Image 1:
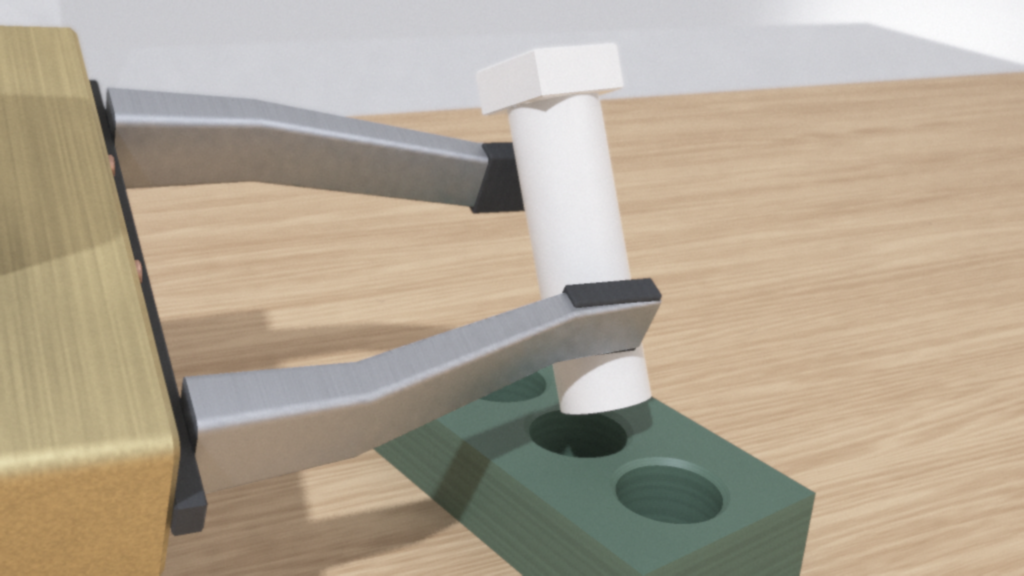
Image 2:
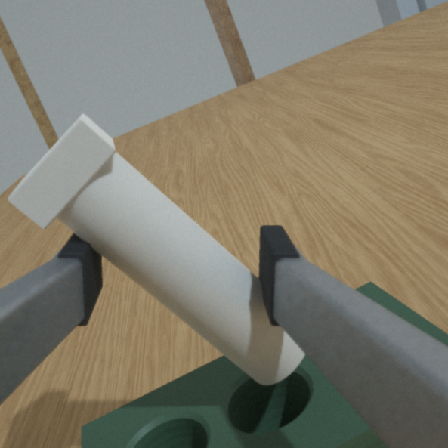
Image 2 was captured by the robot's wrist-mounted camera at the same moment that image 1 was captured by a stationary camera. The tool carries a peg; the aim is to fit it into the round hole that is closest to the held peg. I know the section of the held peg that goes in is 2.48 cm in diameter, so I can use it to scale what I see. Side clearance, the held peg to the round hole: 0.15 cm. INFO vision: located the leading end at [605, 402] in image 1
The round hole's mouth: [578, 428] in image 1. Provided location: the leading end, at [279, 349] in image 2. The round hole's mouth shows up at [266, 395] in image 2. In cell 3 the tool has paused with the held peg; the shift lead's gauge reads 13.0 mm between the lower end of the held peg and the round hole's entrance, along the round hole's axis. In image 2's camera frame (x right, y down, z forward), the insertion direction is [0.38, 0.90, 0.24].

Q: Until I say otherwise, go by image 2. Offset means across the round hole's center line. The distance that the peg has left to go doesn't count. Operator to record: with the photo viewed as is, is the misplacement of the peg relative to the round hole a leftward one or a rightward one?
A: Rightward
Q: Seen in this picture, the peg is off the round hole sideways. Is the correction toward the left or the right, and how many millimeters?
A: Toward the left, 10 mm
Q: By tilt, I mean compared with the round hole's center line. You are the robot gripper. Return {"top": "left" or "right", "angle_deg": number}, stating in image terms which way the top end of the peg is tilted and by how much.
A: {"top": "left", "angle_deg": 24}
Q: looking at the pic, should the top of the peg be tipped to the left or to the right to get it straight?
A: right
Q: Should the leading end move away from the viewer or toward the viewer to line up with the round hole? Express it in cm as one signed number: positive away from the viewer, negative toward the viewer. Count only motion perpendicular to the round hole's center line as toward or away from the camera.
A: -0.1
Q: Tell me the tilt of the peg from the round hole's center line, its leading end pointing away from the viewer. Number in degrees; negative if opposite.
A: 2
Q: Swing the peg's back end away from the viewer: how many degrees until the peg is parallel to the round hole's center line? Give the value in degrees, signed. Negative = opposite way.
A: 2
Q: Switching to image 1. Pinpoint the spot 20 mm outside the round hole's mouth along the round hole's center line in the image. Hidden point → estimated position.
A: [584, 365]
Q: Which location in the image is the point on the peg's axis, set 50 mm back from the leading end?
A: [573, 220]
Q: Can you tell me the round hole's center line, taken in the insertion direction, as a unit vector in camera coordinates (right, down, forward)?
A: [-0.06, 0.92, 0.39]
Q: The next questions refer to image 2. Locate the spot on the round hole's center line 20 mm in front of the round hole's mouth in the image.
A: [244, 344]
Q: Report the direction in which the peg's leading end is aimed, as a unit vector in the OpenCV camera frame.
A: [0.72, 0.65, 0.24]
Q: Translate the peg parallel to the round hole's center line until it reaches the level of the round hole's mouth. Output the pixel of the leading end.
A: [293, 382]
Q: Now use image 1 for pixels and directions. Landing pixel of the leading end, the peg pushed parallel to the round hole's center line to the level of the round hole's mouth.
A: [601, 444]
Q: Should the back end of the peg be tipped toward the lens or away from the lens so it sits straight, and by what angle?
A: Toward the lens, 19°
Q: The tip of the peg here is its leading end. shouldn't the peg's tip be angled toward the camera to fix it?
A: no
